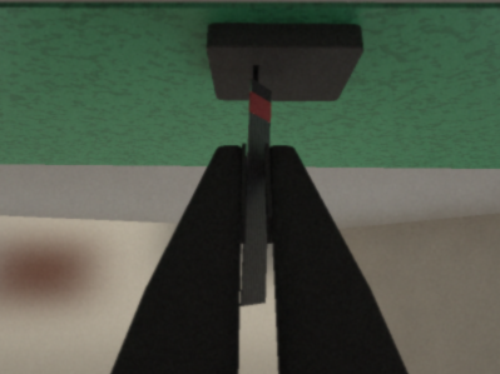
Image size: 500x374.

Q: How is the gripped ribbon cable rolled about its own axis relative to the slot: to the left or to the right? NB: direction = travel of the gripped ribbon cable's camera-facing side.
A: left
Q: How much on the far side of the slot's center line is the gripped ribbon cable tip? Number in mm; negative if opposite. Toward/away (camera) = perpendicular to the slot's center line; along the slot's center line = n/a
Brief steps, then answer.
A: Tip at [261, 85], slot at [256, 74]
Gap along the axis ≈ 2.2 mm
Pushed straight in, it lands at [261, 78]
Its miss has a component of 4.2 px further from the camera
Scale that way ≈ 1.11 px/mm
Offset = 4.2 / 1.11 = 3.8 mm
=> 3.8
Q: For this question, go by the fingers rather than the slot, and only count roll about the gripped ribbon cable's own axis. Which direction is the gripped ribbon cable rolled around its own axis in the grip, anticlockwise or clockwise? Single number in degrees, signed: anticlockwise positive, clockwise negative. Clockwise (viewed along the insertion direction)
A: 27
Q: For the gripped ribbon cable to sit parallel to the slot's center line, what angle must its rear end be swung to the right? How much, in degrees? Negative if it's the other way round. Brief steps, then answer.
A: Tip at [261, 85]
50 mm back along its center line: [254, 269]
If it were straight, that would be at [261, 269]
The difference has a component of 6.6 px to the left
At about 3.84 px/mm, that's 6.6 / 3.84 = 1.7 mm
Its rear end leans asin(1.7 / 50) = 2° that way, so its tip points to the right
=> 2
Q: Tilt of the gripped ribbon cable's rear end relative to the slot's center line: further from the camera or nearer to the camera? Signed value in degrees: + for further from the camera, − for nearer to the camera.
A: 1
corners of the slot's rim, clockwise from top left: [253, 65], [259, 65], [258, 82], [253, 82]
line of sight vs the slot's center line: 70°
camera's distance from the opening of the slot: 14.9 cm
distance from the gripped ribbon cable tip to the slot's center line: 4.1 mm
